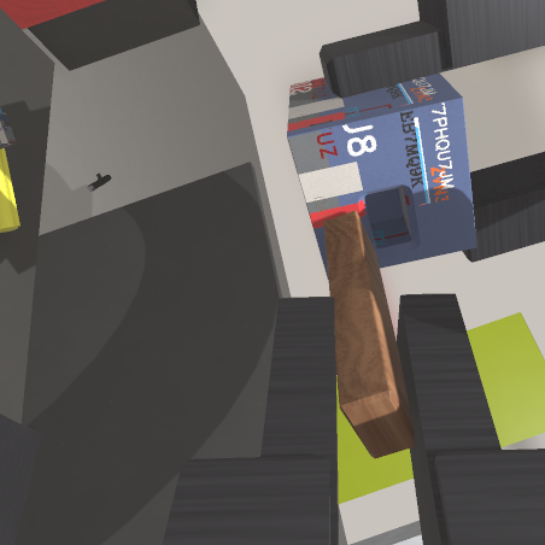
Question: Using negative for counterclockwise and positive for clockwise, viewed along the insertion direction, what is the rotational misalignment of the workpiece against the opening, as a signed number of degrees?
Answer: -9.6°

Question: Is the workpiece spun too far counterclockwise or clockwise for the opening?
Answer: Counterclockwise

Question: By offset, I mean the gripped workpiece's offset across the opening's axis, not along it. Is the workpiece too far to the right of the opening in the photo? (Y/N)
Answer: N

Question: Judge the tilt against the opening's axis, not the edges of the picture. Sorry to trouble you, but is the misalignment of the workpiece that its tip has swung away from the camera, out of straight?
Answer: No

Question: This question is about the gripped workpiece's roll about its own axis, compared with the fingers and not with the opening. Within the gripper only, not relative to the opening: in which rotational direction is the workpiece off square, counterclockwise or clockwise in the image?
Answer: Counterclockwise

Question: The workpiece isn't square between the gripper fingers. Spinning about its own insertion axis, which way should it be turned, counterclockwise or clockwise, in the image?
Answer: clockwise

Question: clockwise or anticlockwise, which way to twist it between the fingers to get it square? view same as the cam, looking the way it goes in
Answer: clockwise

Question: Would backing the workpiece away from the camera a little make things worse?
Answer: Yes

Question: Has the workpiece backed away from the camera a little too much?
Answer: Yes
